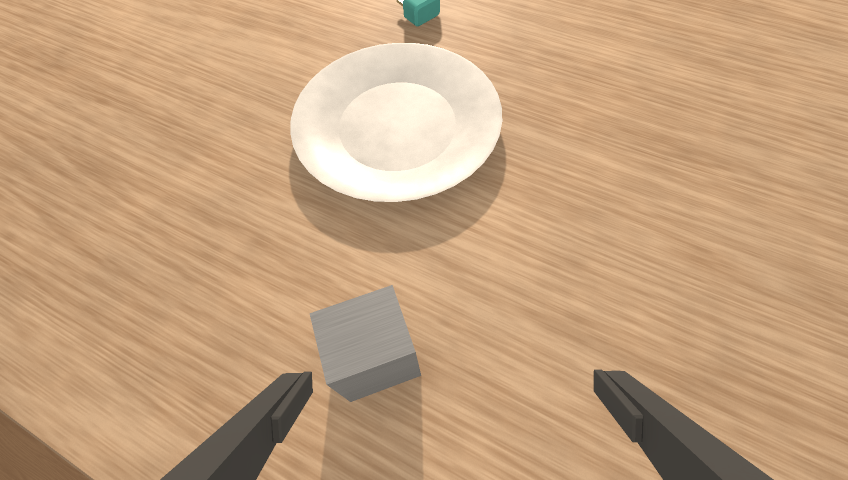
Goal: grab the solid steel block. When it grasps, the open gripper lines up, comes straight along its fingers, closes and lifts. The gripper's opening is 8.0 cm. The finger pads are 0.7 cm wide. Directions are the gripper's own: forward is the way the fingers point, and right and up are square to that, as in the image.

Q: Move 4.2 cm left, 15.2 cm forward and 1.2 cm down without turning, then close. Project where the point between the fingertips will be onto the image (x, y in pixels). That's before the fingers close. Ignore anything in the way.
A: [378, 293]

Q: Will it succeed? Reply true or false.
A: false
